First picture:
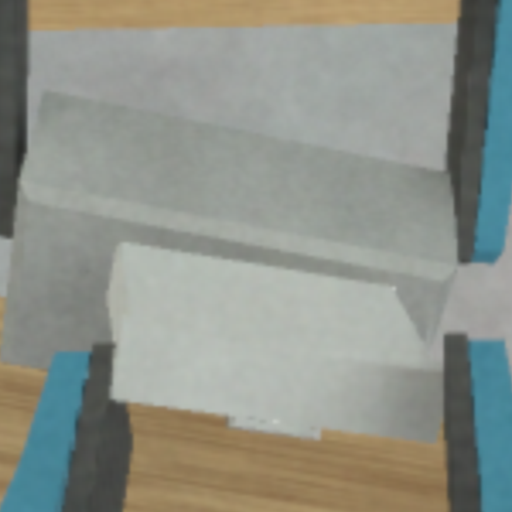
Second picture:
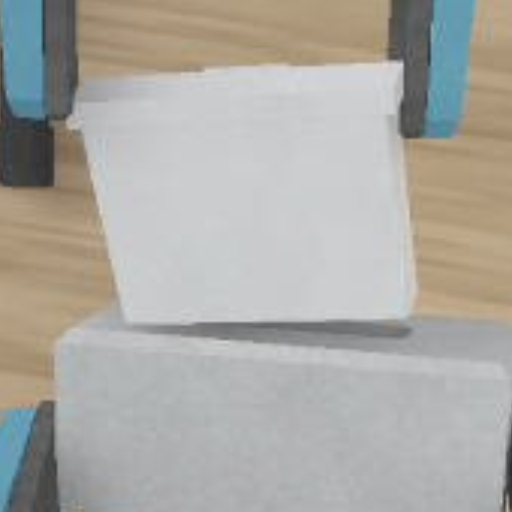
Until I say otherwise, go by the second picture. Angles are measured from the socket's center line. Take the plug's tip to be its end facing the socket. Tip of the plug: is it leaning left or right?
Right.
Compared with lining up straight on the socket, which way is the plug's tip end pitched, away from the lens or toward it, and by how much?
Away from the lens, 15°
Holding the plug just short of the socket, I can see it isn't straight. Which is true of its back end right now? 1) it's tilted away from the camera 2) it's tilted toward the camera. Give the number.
2
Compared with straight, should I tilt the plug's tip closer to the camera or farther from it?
Closer to the camera.
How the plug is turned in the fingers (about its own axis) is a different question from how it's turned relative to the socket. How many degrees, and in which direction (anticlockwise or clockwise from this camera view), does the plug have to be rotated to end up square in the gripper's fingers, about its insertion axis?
16°, anticlockwise
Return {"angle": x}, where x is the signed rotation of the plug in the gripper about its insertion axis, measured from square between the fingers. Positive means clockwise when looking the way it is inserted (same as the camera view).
{"angle": 16}
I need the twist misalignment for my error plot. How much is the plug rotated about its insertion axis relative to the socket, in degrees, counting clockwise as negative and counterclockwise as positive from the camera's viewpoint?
-2°
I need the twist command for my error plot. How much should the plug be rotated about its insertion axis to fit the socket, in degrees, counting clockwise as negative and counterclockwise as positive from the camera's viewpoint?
2°
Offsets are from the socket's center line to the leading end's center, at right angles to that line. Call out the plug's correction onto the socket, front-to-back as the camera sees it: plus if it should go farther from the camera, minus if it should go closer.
+5.5 mm
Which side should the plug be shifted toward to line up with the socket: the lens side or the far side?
the far side
